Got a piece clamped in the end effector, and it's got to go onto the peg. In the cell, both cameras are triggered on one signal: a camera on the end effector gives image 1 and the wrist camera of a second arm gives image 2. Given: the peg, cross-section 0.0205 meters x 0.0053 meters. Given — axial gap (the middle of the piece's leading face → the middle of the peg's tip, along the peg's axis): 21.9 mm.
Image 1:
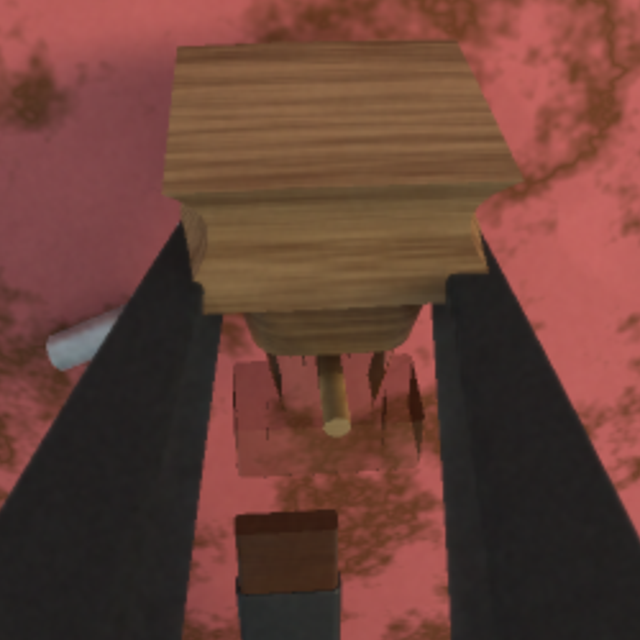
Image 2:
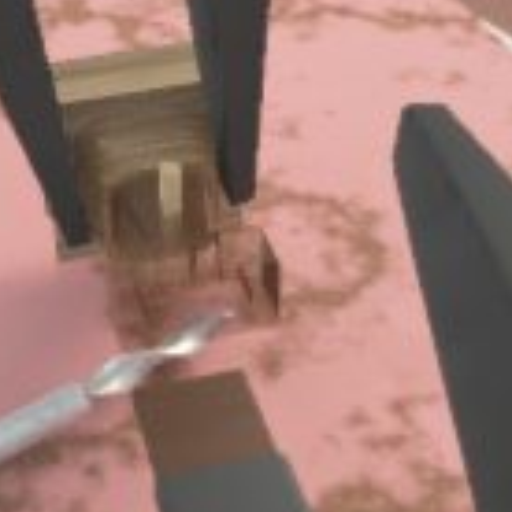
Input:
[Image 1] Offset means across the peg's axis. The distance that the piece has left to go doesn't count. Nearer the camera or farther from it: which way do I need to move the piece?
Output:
Nearer the camera.
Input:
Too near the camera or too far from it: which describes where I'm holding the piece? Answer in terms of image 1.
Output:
Too far from it.
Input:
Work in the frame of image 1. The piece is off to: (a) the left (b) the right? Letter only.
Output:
b
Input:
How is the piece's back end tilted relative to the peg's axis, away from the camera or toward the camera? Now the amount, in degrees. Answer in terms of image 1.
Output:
1 degree toward
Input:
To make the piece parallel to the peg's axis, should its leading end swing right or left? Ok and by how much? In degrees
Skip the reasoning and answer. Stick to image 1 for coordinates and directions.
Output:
0 degrees
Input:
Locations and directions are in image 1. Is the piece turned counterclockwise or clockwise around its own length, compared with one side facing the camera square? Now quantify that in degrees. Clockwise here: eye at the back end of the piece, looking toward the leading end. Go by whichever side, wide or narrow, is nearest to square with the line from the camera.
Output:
5 degrees counterclockwise
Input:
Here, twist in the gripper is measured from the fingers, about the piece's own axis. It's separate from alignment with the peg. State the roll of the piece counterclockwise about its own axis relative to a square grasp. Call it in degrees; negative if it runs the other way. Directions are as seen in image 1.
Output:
6
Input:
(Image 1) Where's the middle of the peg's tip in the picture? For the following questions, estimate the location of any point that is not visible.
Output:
(286, 522)
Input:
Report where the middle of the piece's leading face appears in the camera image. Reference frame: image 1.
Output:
(325, 439)
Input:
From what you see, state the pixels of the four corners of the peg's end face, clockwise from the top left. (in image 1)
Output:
(233, 514), (336, 508), (339, 529), (234, 535)
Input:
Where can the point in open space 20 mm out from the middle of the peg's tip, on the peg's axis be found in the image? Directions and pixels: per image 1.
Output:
(283, 453)
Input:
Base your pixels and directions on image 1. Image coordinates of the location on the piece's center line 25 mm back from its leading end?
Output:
(327, 335)
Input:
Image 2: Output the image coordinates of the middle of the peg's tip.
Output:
(188, 389)
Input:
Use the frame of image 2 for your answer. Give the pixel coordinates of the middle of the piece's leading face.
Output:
(199, 308)
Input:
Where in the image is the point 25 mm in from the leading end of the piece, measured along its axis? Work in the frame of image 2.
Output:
(169, 233)
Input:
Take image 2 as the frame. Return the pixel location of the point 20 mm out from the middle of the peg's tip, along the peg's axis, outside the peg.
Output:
(162, 317)
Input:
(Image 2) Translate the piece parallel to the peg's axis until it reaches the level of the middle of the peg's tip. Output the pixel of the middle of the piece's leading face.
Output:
(231, 386)
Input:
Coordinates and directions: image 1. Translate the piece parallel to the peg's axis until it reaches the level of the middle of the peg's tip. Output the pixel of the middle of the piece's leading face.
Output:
(325, 514)
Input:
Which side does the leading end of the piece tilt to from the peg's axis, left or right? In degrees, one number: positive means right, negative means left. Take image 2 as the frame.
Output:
0
